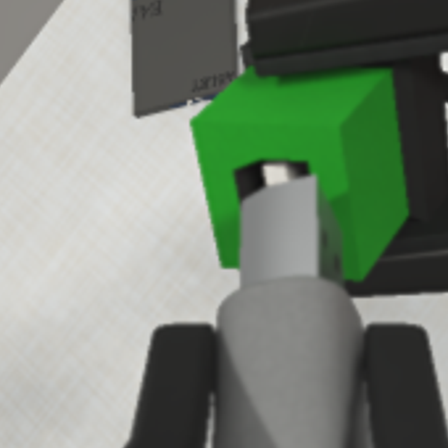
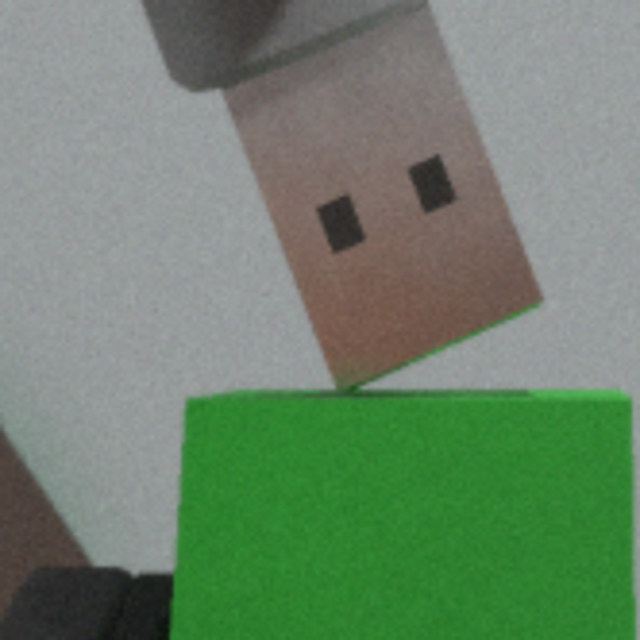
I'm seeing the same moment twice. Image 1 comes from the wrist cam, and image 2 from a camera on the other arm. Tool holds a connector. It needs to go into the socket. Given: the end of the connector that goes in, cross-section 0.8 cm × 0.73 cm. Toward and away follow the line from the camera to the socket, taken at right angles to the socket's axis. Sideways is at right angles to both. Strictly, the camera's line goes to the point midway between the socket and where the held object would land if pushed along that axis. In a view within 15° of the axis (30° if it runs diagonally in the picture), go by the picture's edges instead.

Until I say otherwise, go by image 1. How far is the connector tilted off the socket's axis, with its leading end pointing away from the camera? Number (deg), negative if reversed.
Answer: -2

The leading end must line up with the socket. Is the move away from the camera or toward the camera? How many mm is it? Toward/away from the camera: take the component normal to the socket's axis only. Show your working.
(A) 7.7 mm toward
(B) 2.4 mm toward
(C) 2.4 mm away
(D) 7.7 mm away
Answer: Image 1: leading end at x=290, y=210, socket at x=276, y=201
Image 2: leading end at x=435, y=320, socket at x=421, y=393
Let g be the gap along the axis, d the offset away from image 1's camera, and s the offset to the right in image 1
s ≈ 1.5 mm
In image 1 it looks -0.3 mm out along the axis: 0.62 g + 0.78 d - 0.01 s = -0.3
In image 2 it looks 2.5 mm out along the axis: 1.0 g + 0.02 d - 0.02 s = 2.5
Solving: g = 2.6 mm, d = -2.4 mm
Final answer: C

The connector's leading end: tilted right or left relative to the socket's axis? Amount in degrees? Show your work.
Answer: Leading end at x=290, y=210
20 mm back along its center line: x=290, y=396
If it were straight, that would be at x=186, y=330
The difference has a component of 123.1 px right
At about 12.55 px/mm, that's 123.1 / 12.55 = 9.8 mm
Its rear end leans asin(9.8 / 20) = 29° that way, so its leading end points left
Final answer: Left, 29°

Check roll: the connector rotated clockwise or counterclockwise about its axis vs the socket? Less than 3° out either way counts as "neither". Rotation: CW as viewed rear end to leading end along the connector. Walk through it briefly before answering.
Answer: Across its leading end, its midline runs from x=252, y=218 to x=329, y=201
Matched to the socket, that would run from x=251, y=216 to x=330, y=204
So it's rolled about 5° counterclockwise
Final answer: Counterclockwise

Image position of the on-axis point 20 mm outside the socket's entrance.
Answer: x=174, y=316

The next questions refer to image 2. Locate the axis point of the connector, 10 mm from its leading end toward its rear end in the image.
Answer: x=340, y=72

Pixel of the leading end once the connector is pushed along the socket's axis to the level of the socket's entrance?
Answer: x=434, y=395

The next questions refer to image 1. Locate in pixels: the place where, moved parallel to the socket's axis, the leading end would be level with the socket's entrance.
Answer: x=302, y=197
